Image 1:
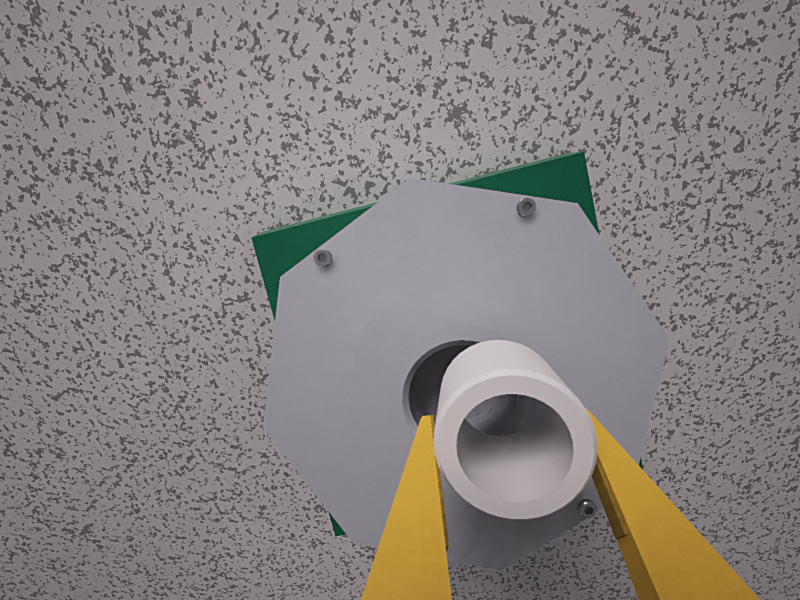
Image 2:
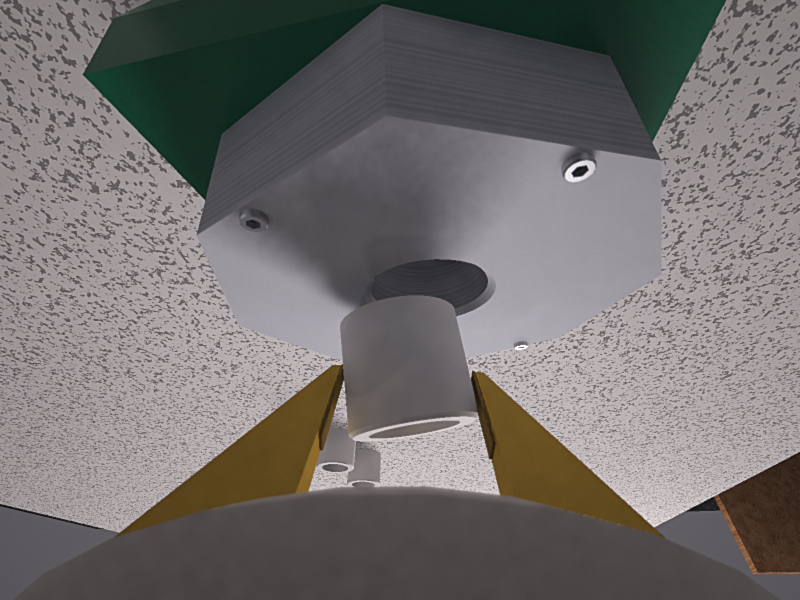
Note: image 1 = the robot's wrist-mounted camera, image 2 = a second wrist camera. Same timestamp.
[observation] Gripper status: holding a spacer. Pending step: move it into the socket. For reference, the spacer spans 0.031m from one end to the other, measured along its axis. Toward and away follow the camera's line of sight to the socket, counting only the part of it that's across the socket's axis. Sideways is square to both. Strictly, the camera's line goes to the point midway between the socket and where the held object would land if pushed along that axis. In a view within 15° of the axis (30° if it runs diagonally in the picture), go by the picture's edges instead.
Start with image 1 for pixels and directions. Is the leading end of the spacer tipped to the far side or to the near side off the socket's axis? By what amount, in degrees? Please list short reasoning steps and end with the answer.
Leading end at (498, 396)
30 mm back along its center line: (512, 446)
If it were straight, that would be at (527, 447)
The difference has a component of 5.9 px to the near side
At about 4.36 px/mm, that's 5.9 / 4.36 = 1.4 mm
Its back end leans asin(1.4 / 30) = 3° that way, so its leading end points to the far side
Final answer: 3° to the far side

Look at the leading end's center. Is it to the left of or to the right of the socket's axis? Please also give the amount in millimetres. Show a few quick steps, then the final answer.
Leading end at (498, 396), socket at (463, 400)
Gap along the axis ≈ 7.1 mm
Pushed straight in, it lands at (493, 388)
Its miss has a component of 32.7 px right
Scale that way ≈ 3.13 px/mm
Offset = 32.7 / 3.13 = 10.4 mm
Final answer: 10.4 mm right

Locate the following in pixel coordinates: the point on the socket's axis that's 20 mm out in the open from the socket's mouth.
(471, 428)

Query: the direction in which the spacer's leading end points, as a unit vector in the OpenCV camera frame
[0.15, -0.11, 0.98]

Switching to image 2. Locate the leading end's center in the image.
(398, 322)

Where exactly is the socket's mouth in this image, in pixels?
(429, 295)

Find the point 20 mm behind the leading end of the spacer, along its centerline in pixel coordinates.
(408, 388)

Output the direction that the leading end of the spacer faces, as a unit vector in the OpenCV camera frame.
[-0.15, -0.89, 0.43]

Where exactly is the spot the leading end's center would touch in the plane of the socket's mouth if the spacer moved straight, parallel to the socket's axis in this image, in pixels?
(397, 301)
